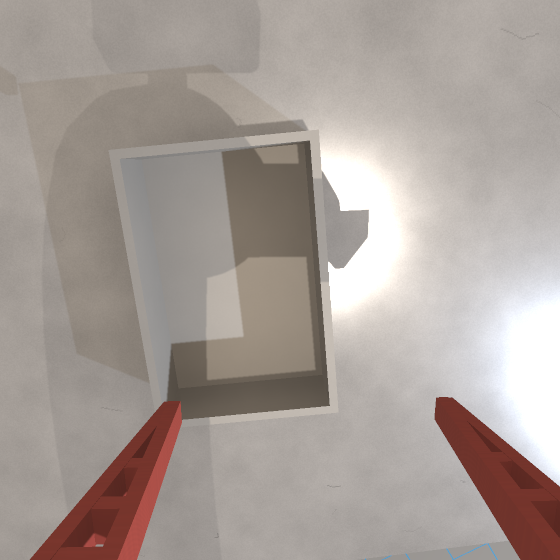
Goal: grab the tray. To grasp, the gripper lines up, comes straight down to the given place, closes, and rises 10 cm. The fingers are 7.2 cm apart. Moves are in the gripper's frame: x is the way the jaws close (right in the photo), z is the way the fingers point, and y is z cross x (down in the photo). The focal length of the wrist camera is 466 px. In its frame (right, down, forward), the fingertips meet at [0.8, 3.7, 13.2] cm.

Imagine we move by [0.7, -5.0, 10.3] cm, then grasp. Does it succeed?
Yes
